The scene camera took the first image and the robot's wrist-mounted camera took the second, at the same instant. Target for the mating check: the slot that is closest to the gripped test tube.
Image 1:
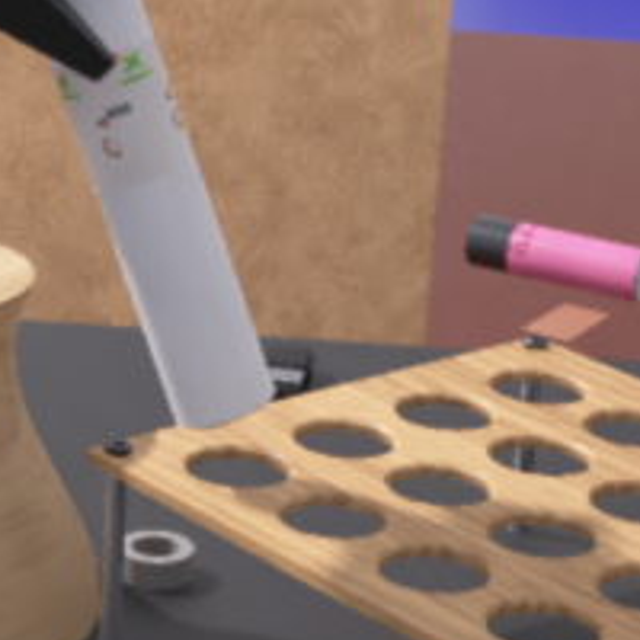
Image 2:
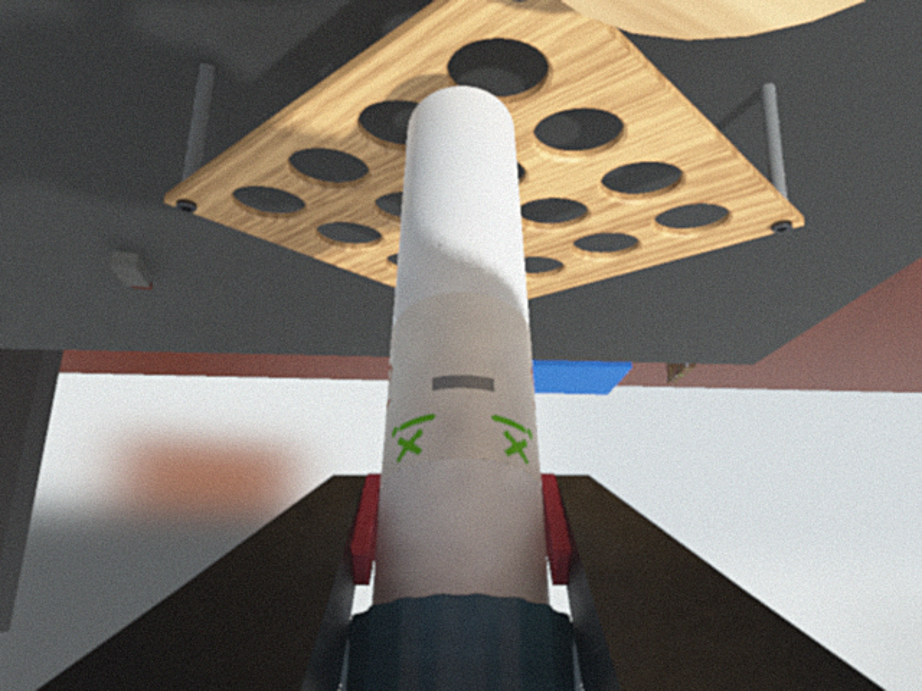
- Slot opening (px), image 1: (238, 466)
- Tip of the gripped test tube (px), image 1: (227, 409)
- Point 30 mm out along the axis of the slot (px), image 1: (246, 347)
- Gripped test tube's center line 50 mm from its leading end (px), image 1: (157, 210)
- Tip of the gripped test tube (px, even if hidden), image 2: (461, 131)
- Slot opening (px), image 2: (497, 76)
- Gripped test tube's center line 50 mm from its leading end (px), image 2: (461, 296)
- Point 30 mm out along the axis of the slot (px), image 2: (495, 190)
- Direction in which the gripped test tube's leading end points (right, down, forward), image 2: [0.00, -0.79, 0.61]
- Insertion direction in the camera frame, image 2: [0.03, -0.96, 0.27]
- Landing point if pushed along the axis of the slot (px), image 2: (463, 67)
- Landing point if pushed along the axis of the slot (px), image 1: (223, 478)

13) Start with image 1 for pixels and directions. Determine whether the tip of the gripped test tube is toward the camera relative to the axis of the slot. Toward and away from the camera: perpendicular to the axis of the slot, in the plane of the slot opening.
Yes

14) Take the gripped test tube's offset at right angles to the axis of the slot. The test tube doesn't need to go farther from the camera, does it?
Yes, it does.

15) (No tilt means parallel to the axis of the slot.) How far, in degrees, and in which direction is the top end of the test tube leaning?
22° to the left

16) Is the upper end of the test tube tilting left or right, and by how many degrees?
Left, 22 degrees

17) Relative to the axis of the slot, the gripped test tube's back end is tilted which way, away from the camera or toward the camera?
Away

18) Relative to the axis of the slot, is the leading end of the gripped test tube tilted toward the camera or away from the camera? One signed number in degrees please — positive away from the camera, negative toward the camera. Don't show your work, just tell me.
-3
